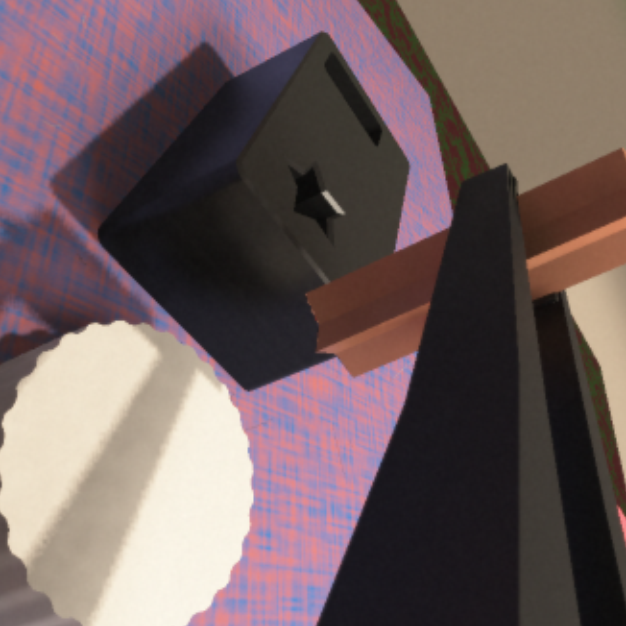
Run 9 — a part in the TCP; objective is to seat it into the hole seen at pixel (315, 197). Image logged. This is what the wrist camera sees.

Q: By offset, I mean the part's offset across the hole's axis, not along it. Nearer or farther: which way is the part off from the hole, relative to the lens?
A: Nearer
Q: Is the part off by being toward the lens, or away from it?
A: Toward the lens, 23.3 mm.
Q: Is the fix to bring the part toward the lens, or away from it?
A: Away from the lens, 23.3 mm.
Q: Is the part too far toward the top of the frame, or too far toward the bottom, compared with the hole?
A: Too far toward the bottom
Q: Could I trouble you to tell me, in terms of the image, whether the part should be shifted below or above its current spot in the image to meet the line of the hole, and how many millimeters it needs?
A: Above, 28.5 mm
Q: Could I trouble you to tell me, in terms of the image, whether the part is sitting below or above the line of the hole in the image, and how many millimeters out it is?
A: Below, 28.5 mm
